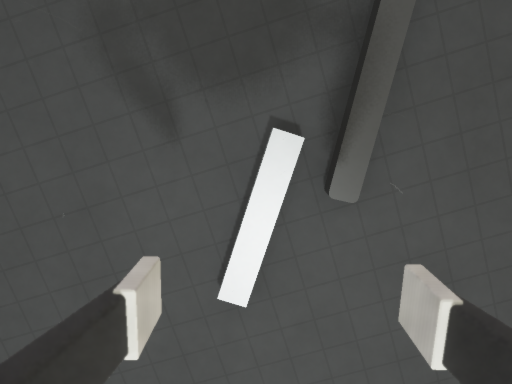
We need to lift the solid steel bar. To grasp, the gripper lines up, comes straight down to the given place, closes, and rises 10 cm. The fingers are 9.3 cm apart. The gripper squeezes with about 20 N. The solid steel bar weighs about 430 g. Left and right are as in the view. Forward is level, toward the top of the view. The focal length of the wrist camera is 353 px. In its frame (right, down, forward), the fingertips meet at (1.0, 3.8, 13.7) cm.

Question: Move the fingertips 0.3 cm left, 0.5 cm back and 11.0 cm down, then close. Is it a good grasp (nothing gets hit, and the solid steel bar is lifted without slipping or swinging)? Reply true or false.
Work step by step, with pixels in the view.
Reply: Open fingertips: (201, 220) and (334, 224)
Their height above the table: 2.4 cm
Way in: clear.
Between the pads: nothing. They close 0.5 cm short of it.
Answer: false

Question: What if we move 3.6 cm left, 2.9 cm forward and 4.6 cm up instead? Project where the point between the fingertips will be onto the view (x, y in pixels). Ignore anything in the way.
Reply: (146, 267)

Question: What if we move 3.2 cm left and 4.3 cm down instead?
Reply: (212, 249)
